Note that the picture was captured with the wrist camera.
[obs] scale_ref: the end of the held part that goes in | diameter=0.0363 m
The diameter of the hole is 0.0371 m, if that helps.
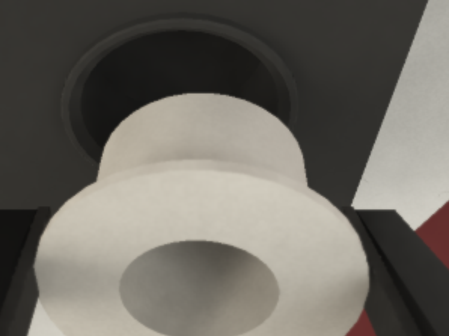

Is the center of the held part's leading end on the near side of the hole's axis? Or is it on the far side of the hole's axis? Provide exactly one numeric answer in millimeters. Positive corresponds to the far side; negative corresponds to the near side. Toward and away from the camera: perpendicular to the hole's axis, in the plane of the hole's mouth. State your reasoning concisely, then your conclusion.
Leading end at (201, 177), hole at (179, 118)
Gap along the axis ≈ 11.3 mm
Pushed straight in, it lands at (199, 132)
Its miss has a component of 14.4 px to the far side
Scale that way ≈ 3.76 px/mm
Offset = 14.4 / 3.76 = 3.8 mm
So: 3.8
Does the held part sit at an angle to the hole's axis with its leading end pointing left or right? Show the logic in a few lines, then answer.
Leading end at (201, 177)
20 mm back along its center line: (199, 262)
If it were straight, that would be at (206, 273)
The difference has a component of 6.6 px left
At about 6.38 px/mm, that's 6.6 / 6.38 = 1.0 mm
Its tail end leans asin(1.0 / 20) = 3° that way, so its leading end points right
So: right
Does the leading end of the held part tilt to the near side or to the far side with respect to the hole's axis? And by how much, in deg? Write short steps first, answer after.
If it were straight, the held part would be seen about 50° from end-on
It's seen about 42° from end-on
Its tail end leans 50 - 42 = 8° to the near side, so its leading end points to the far side
So: far side, 8°
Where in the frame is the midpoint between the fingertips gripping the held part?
(195, 224)
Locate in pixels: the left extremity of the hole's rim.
(80, 122)
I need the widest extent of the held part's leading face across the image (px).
203 px
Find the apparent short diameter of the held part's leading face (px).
152 px
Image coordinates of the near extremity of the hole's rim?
(175, 38)
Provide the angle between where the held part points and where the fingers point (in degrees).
15°
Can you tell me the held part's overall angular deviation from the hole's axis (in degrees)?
9°
